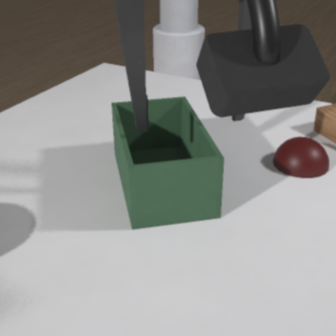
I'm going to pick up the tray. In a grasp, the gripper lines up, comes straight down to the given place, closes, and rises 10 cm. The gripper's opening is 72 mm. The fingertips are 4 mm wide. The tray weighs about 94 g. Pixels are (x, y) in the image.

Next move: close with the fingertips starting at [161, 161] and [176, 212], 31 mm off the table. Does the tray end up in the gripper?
Yes.
